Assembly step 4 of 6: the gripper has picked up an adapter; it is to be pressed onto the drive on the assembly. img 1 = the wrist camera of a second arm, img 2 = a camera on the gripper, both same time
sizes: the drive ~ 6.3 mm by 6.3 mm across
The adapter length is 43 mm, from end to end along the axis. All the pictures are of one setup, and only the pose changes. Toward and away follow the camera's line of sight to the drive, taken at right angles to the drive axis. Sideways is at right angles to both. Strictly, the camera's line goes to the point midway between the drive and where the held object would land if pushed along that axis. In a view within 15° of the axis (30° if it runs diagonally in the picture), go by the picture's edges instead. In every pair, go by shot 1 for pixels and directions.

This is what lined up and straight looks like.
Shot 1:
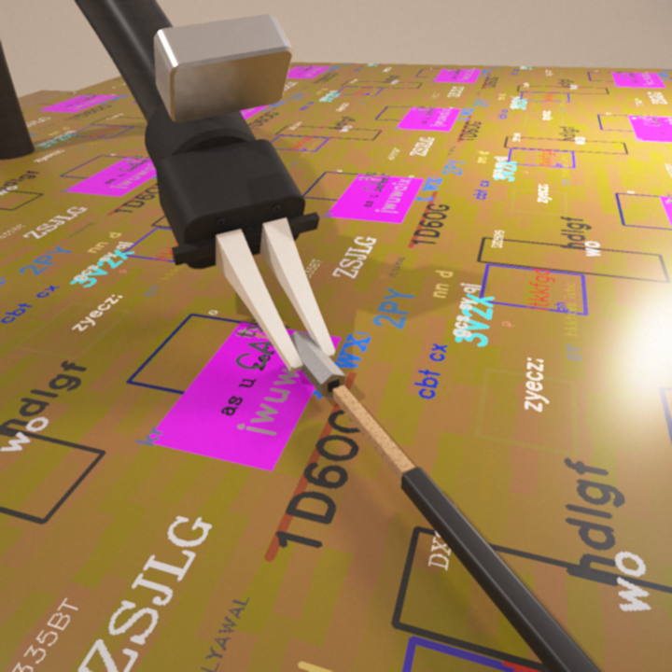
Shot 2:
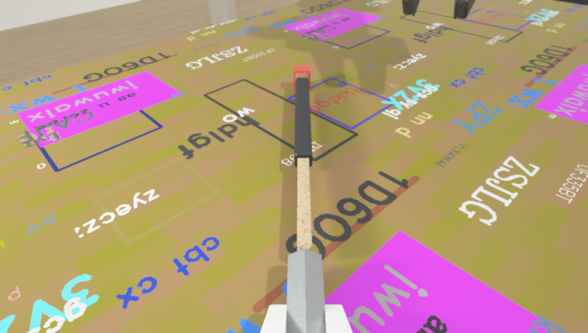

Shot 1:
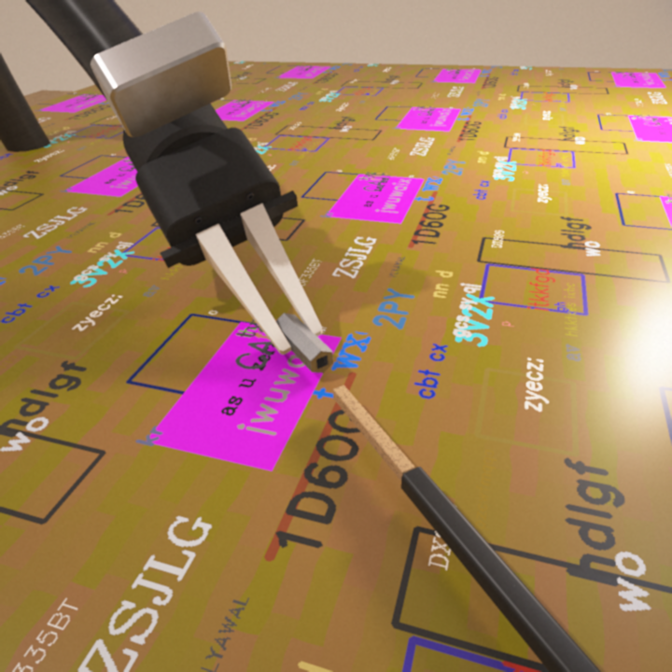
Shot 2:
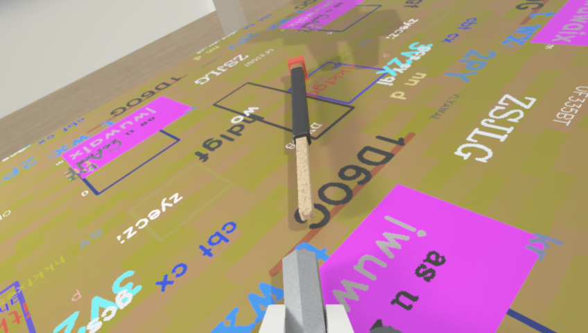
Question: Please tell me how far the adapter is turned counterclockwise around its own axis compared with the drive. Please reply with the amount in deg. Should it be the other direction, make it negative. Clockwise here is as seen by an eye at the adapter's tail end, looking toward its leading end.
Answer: -2
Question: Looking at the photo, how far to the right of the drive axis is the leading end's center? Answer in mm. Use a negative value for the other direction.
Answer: 3.5
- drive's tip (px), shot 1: (337, 390)
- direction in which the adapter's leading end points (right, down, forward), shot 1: [0.52, 0.48, -0.71]
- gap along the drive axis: 23.8 mm

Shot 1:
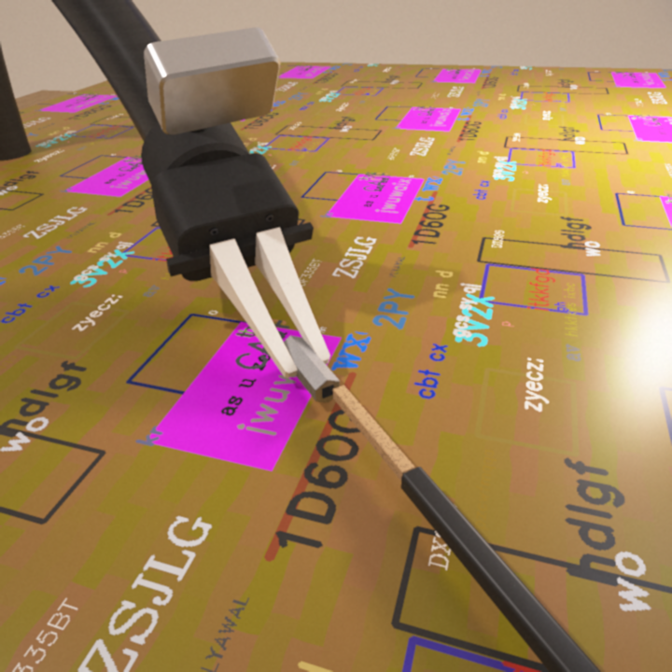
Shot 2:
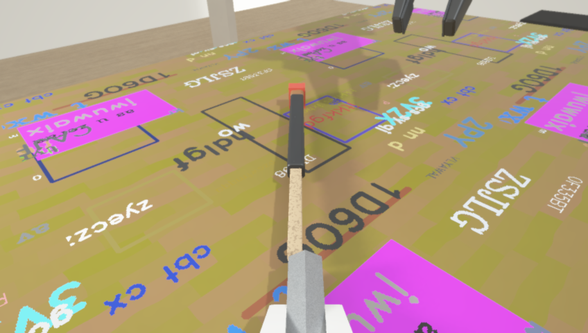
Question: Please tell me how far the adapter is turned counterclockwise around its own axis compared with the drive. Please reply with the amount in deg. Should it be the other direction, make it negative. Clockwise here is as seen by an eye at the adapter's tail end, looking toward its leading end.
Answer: 0
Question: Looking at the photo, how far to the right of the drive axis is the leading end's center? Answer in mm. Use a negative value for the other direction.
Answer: -3.9
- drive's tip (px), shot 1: (337, 390)
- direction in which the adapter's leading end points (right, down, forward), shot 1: [0.47, 0.50, -0.73]
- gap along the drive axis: 1.8 mm

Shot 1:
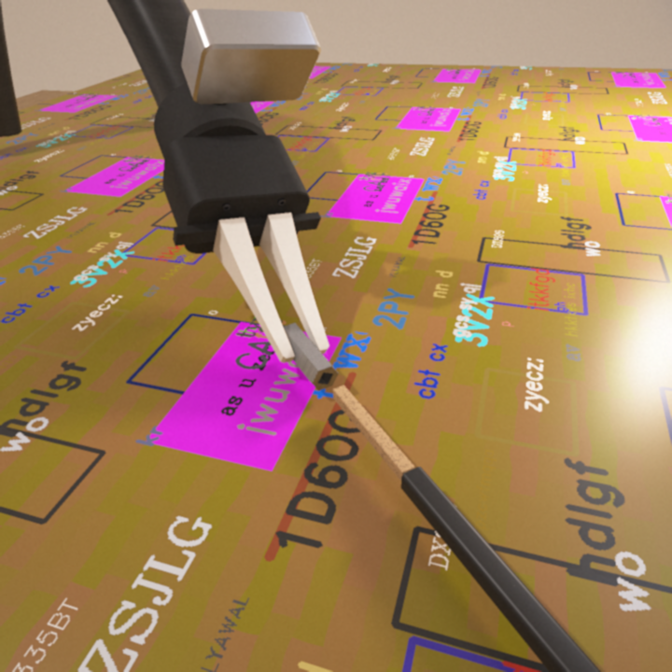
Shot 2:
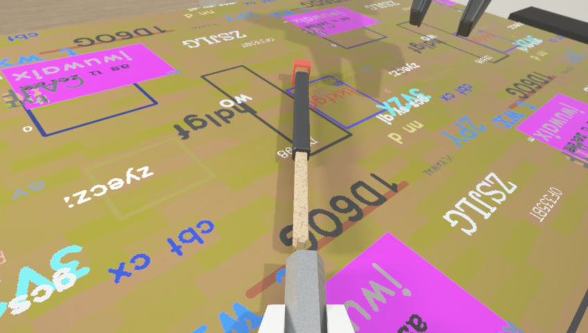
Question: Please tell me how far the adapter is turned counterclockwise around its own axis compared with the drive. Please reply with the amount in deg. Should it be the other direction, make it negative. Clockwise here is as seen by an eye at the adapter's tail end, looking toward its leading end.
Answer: 31
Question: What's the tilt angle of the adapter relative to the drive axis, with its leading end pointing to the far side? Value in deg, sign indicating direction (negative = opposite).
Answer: 1
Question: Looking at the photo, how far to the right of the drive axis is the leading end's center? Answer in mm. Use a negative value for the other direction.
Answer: -0.7
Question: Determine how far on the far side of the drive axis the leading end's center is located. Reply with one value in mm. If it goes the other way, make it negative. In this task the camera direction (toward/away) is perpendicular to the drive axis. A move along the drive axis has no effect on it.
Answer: -2.3
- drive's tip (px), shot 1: (337, 390)
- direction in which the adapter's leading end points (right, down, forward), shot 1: [0.48, 0.51, -0.71]
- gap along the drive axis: 9.2 mm

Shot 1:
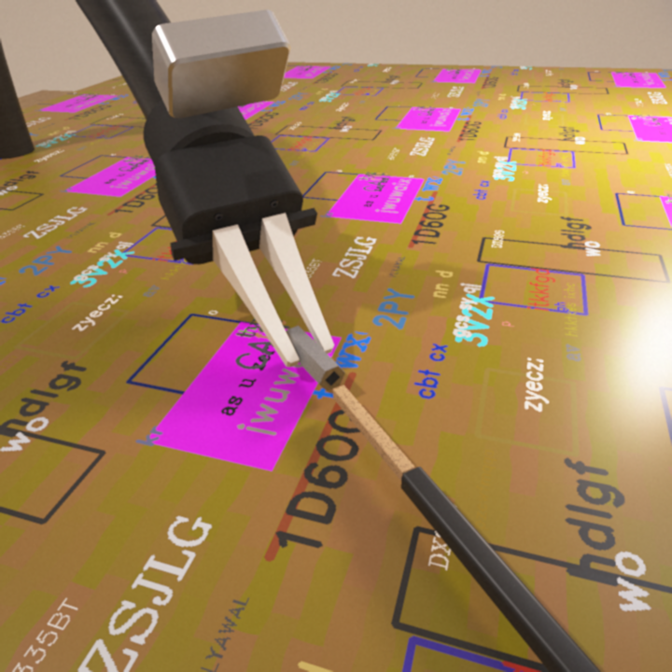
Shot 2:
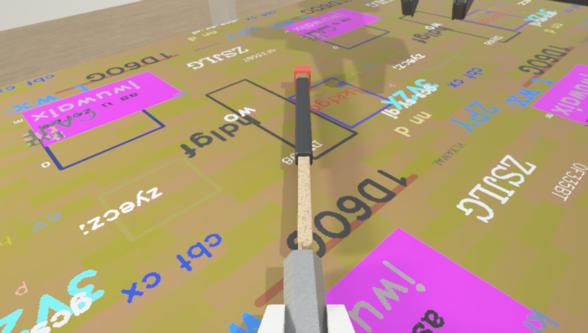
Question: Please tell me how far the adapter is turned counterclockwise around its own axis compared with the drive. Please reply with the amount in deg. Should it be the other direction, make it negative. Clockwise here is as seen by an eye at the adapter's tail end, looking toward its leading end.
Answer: -31
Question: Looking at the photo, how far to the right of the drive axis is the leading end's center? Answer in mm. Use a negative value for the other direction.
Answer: 2.0
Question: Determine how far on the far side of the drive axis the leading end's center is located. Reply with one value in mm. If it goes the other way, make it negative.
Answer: -1.0
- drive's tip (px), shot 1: (337, 390)
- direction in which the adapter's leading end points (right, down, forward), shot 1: [0.51, 0.47, -0.72]
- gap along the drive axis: 7.2 mm

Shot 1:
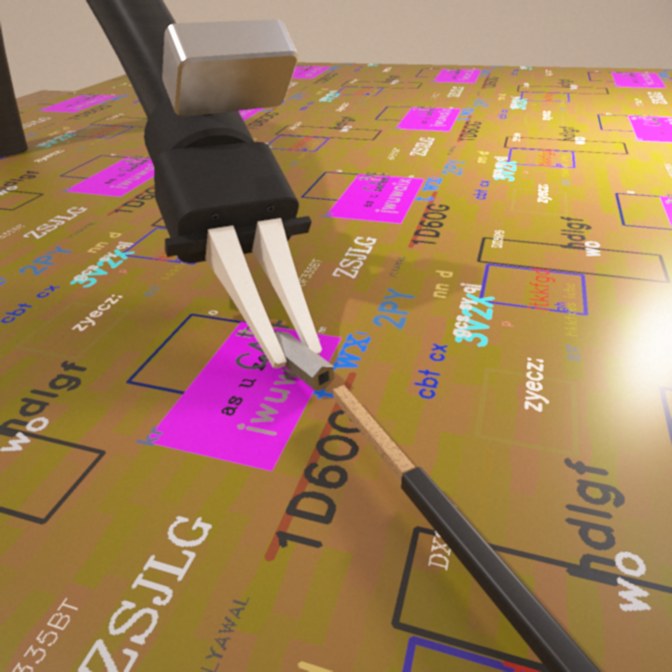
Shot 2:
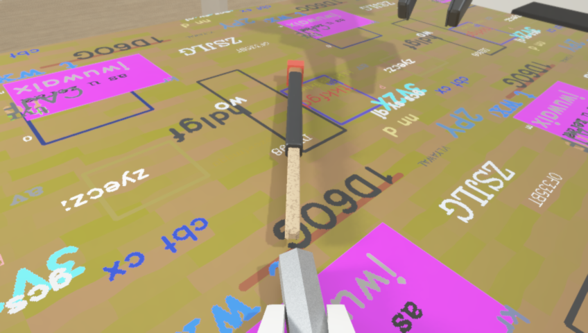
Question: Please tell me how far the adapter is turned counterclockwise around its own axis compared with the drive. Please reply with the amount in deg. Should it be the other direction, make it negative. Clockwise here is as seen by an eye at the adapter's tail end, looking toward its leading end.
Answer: -1
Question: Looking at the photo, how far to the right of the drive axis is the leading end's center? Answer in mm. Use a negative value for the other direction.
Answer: -1.2
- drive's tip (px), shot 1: (337, 390)
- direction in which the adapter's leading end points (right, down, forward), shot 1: [0.61, 0.41, -0.68]
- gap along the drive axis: 11.9 mm
